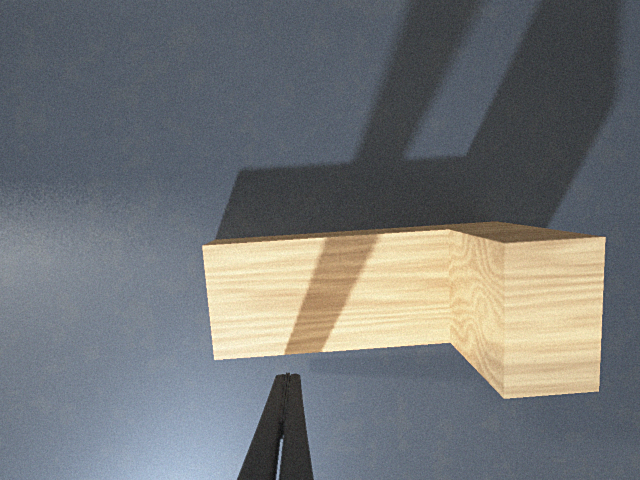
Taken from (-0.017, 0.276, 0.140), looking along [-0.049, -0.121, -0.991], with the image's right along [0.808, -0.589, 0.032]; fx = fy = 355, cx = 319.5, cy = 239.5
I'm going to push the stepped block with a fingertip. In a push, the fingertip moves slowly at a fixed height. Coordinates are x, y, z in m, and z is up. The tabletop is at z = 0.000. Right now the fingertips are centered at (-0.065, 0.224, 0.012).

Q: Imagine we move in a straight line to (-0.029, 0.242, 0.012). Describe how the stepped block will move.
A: It slides, and turns clockwise by about 25° (seen from above).

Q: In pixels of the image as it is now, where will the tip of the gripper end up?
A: (337, 287)

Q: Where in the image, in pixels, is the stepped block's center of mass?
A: (406, 290)

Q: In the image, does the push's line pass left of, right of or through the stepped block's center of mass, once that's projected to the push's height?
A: Left of it

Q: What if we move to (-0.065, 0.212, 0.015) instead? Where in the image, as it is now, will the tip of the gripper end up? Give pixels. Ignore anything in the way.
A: (306, 409)

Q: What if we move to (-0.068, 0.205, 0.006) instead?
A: (310, 411)
